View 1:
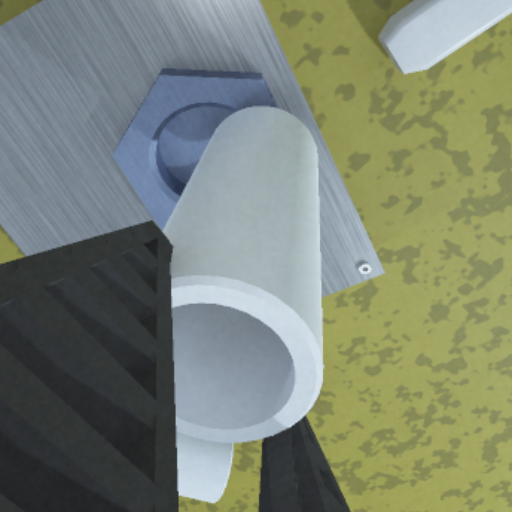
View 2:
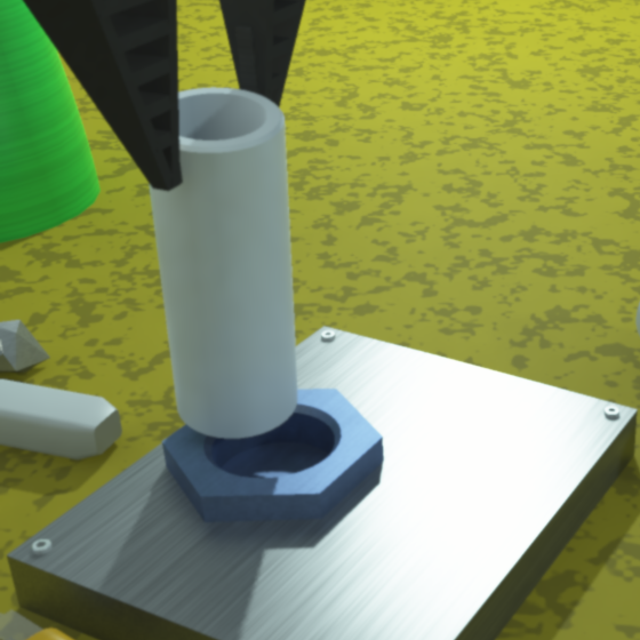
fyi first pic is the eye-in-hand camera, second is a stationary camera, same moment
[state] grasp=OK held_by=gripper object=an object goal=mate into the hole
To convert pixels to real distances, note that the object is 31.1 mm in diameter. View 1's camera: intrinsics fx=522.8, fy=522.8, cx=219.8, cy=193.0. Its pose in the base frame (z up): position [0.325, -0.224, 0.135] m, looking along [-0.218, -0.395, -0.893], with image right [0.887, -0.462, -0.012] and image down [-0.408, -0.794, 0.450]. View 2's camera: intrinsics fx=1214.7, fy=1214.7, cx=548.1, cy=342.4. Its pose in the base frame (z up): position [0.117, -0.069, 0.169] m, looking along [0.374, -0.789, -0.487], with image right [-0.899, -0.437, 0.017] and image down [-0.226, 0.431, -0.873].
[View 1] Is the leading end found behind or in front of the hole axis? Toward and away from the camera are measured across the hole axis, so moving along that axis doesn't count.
In front
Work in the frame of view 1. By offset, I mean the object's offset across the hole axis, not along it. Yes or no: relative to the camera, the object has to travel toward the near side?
No
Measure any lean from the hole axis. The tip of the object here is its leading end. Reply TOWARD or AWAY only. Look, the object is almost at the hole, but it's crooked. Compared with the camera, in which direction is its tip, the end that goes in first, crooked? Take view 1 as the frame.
AWAY
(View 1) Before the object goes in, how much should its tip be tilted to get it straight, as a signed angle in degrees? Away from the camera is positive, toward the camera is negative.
-2°
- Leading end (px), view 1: (261, 159)
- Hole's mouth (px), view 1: (208, 159)
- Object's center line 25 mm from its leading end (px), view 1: (253, 197)
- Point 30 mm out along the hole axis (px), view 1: (204, 208)
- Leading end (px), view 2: (237, 399)
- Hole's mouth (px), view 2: (273, 438)
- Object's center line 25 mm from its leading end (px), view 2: (231, 322)
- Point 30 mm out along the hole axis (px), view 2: (261, 336)
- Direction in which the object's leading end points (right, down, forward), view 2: [-0.09, 0.80, 0.59]
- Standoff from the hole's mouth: 4.9 mm
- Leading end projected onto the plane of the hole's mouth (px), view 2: (239, 415)
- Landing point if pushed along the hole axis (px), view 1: (260, 152)
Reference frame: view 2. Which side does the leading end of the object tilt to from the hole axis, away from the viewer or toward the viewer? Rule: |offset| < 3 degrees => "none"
Away
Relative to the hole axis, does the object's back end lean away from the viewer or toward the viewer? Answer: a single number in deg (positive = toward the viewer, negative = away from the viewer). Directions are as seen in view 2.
8
